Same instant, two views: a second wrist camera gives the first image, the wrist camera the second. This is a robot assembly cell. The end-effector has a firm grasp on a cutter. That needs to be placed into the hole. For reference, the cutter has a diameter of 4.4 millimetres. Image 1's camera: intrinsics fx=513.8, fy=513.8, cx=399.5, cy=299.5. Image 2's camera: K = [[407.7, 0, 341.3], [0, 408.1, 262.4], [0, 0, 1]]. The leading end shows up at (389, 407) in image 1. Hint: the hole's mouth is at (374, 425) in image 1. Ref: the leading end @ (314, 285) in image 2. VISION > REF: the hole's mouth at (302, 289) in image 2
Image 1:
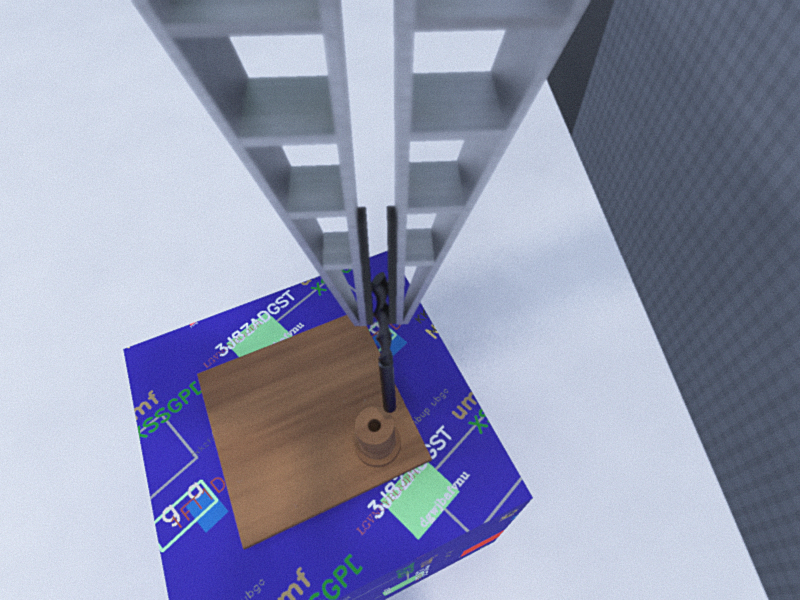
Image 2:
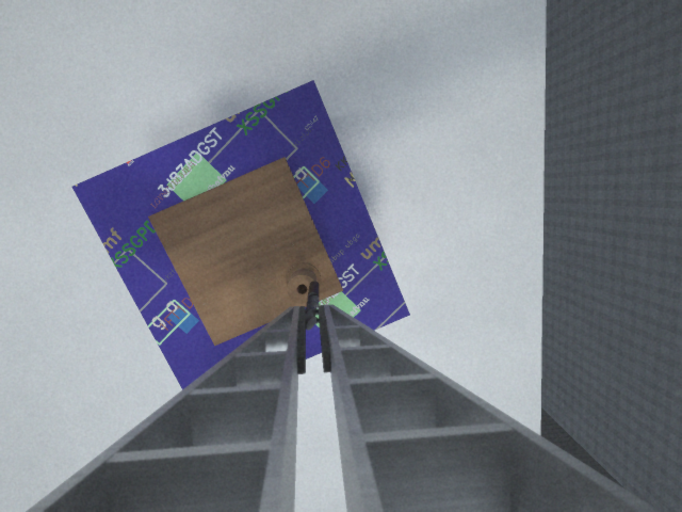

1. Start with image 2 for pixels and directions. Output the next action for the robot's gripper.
Swing the cutter's back end 4.4° toward the bottom of the picture, pivoting on its leading end. Move the cutter 5.7 mm left and 3.4 mm toward the bottom of the picture. Then push it straight in.
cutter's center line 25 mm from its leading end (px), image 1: (386, 371)
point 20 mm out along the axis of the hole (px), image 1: (370, 403)
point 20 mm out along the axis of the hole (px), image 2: (300, 300)
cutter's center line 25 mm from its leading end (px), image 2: (313, 295)
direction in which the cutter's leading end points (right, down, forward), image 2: [-0.05, -0.10, 0.99]
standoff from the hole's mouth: 7.2 mm
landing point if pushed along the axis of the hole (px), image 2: (314, 282)
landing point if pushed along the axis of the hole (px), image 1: (390, 415)
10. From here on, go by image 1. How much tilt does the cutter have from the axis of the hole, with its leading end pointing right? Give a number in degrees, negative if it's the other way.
-0.6
